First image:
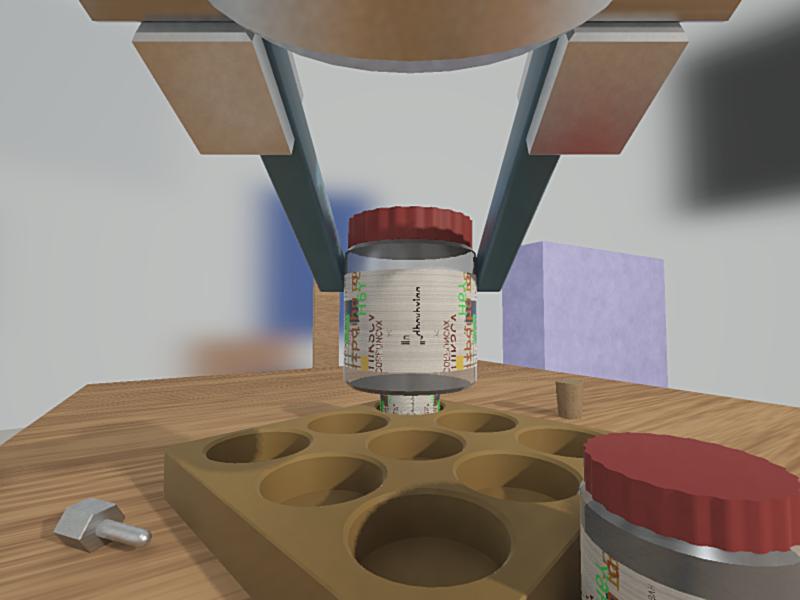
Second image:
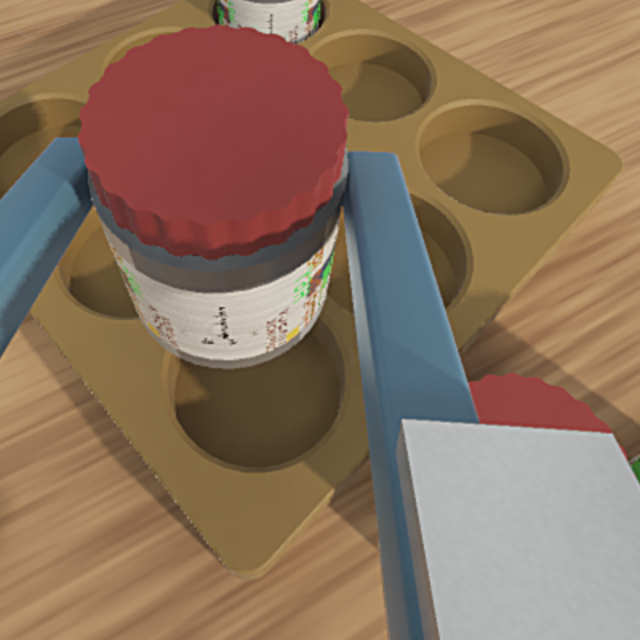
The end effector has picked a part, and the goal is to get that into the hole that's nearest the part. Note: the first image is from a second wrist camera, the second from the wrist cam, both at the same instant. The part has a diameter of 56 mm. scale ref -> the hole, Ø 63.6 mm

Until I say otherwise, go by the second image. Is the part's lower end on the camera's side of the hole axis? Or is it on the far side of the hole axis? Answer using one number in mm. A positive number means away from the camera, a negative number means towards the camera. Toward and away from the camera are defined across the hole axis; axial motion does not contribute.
8.5
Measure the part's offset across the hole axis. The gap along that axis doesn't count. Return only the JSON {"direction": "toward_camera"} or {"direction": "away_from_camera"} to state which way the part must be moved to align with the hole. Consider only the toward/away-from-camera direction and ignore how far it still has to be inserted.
{"direction": "toward_camera"}
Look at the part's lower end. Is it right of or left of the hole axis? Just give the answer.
left
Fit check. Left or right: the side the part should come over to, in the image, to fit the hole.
Right
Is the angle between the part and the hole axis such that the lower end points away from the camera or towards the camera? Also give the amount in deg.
0°
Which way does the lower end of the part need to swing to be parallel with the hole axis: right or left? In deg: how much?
0°
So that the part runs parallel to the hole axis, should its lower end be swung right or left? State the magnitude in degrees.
0°
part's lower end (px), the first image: (410, 382)
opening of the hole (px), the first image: (428, 526)
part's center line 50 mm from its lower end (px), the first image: (410, 266)
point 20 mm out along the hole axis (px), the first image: (428, 475)
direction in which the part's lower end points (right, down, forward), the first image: [0.00, 1.00, -0.05]
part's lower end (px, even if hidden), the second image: (230, 276)
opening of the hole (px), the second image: (256, 369)
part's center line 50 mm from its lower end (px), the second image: (219, 169)
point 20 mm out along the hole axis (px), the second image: (255, 348)
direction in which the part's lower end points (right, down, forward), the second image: [0.01, 0.59, 0.81]
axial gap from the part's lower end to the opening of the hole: 55.4 mm
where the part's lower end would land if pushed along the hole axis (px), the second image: (237, 348)
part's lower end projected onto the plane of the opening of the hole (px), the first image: (410, 516)
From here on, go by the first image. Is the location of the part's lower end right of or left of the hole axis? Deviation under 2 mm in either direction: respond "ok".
left
